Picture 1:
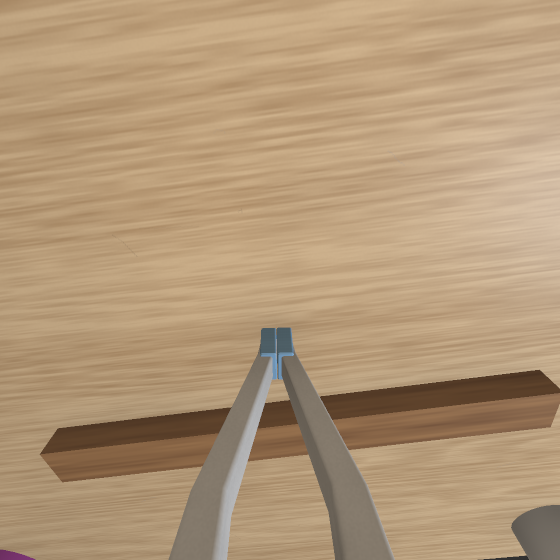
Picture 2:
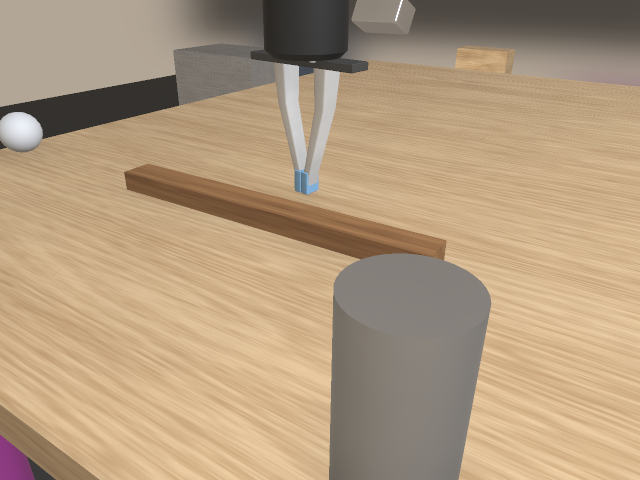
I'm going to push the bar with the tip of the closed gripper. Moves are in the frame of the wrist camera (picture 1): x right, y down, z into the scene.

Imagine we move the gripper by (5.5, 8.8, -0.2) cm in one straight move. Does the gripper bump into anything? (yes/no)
no

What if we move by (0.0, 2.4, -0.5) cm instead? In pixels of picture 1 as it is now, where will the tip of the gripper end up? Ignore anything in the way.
(276, 393)

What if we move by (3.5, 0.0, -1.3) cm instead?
(356, 345)
